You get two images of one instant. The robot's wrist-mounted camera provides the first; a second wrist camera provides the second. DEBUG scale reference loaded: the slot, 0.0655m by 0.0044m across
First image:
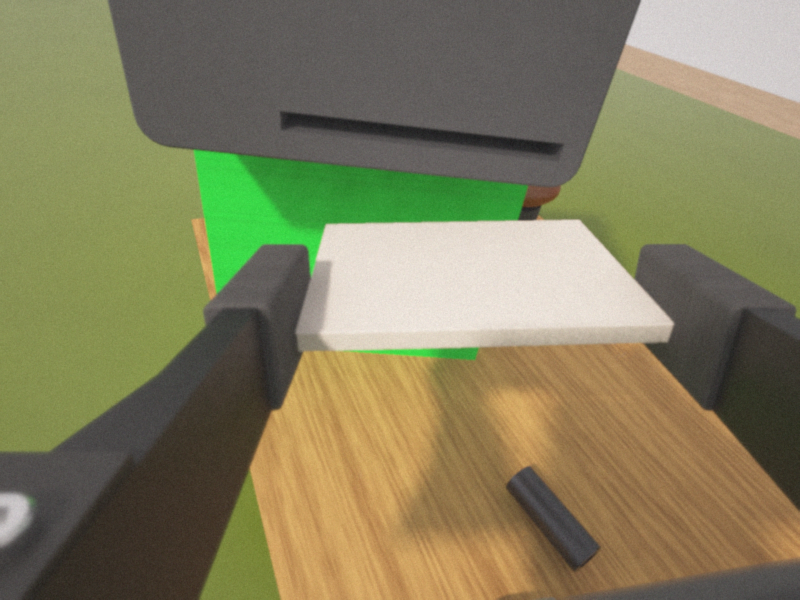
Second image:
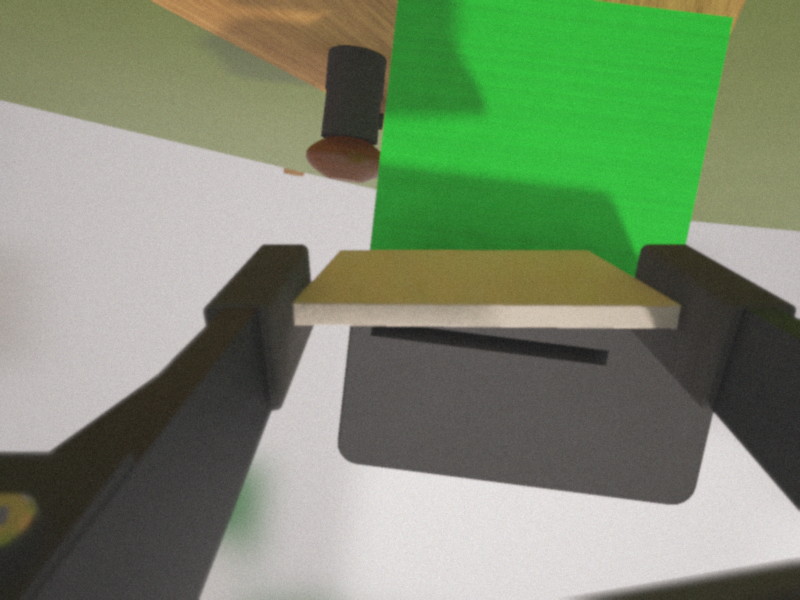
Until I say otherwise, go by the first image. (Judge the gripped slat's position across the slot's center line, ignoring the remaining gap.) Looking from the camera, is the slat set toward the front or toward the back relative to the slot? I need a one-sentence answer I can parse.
It is set toward the back.
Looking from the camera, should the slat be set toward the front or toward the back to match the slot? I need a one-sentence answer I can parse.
It should be set toward the front.
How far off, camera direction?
24.7 mm too far from the camera.
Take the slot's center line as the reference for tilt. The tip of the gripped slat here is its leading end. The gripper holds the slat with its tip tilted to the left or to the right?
The tip is tilted to the left.
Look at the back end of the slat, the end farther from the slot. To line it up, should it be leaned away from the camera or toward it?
Away
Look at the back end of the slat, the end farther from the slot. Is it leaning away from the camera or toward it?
Toward it
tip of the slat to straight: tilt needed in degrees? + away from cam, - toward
-8°
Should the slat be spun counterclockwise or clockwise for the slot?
Clockwise
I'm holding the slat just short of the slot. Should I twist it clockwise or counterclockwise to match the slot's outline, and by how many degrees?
Clockwise, 7 degrees.
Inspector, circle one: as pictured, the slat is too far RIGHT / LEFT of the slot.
Right
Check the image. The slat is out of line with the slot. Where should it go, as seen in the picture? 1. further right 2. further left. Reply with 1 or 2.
2
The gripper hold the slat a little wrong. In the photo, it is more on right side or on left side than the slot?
Right side
